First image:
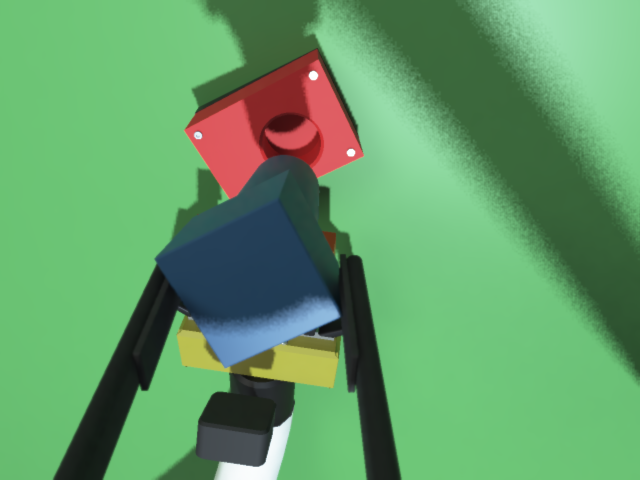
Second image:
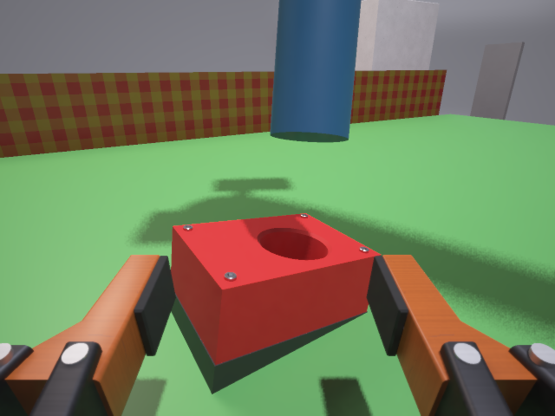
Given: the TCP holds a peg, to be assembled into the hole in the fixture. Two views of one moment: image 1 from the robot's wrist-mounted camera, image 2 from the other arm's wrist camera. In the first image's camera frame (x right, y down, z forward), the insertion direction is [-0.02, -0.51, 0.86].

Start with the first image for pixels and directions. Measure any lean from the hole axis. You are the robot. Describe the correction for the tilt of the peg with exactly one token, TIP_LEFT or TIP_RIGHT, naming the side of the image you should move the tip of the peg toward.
TIP_LEFT
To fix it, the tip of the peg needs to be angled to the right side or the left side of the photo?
It needs to be angled to the left side.
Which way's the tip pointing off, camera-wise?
Away from the camera.
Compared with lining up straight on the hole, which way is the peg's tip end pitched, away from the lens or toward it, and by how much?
Away from the lens, 12°
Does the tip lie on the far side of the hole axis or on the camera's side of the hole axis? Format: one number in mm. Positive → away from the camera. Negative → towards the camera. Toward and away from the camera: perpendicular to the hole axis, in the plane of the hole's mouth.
4
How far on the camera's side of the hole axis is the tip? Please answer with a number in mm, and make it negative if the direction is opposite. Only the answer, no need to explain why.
-4
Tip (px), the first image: (284, 189)
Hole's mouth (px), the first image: (291, 144)
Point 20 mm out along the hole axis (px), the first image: (290, 158)
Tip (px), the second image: (308, 137)
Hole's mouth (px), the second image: (294, 242)
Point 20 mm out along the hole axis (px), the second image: (301, 201)
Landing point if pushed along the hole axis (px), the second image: (291, 245)
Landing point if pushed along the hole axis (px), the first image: (288, 152)
